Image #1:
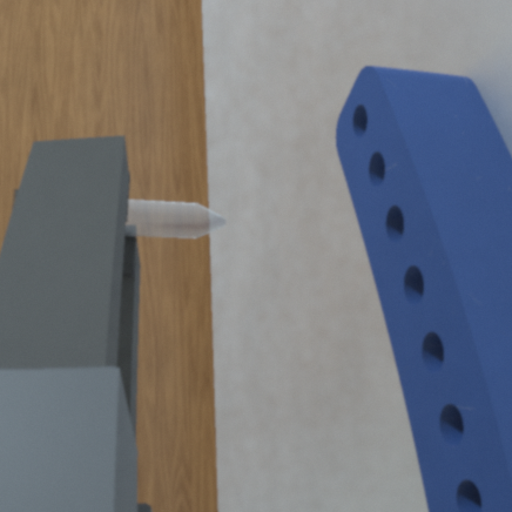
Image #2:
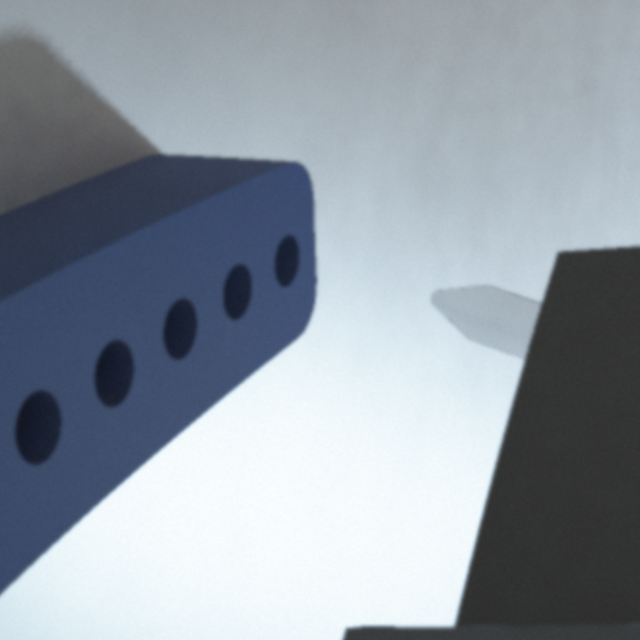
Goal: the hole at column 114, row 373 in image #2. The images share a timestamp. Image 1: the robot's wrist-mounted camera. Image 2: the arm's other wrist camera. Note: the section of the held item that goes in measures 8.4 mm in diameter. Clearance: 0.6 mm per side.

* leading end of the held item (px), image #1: [224, 222]
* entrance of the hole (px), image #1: [413, 285]
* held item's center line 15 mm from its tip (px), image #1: [166, 219]
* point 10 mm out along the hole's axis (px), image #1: [377, 287]
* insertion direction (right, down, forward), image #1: [0.98, -0.01, 0.19]
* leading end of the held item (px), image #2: [433, 296]
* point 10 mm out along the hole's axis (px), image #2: [167, 382]
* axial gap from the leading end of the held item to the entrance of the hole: 42.1 mm
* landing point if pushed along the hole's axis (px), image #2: [196, 270]
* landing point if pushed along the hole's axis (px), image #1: [377, 221]
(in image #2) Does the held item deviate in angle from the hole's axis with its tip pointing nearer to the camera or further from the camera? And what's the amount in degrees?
1° nearer
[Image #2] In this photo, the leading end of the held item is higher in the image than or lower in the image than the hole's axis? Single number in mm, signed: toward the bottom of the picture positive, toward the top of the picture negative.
-16.7
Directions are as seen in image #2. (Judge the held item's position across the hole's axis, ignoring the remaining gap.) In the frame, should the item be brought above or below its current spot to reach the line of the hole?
Below
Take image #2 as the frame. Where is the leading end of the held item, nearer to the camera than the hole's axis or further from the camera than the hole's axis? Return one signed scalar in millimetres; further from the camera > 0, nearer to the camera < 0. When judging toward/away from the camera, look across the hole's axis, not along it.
18.0
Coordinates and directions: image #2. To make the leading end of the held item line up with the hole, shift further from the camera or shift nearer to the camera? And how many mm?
18.0 mm nearer
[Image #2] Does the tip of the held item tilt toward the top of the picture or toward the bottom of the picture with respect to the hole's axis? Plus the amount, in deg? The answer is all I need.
11° up
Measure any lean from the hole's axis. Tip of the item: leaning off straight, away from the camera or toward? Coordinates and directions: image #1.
Away
